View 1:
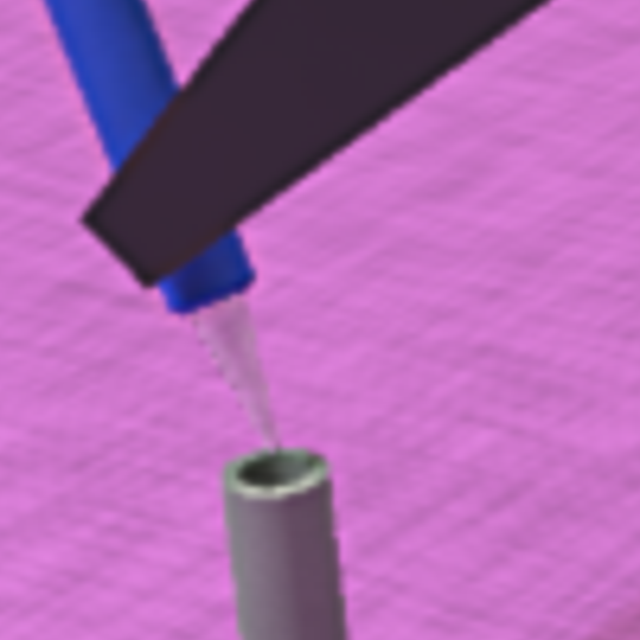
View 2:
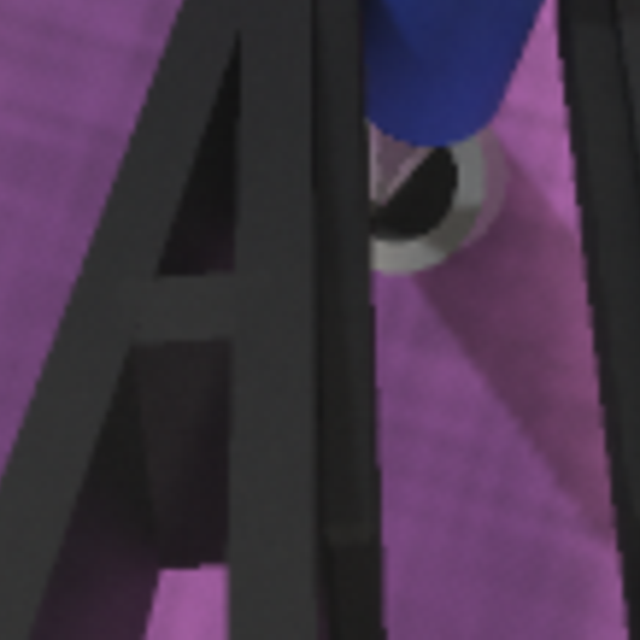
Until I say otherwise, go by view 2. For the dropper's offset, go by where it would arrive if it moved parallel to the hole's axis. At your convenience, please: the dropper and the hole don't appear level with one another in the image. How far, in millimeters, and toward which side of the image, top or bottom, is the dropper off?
Toward the bottom, 0.8 mm
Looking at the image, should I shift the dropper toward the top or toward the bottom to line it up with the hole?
Shift it toward the top of the image.
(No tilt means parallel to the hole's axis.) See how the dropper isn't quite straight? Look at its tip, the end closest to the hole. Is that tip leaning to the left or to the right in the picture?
Left
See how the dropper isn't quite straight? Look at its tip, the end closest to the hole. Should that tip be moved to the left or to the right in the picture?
Right
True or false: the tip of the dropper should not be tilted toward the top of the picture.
False
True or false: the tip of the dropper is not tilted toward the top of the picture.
True
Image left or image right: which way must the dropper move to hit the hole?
Image right
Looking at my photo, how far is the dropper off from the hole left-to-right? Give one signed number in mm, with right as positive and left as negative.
-0.8 mm
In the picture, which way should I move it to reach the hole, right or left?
right
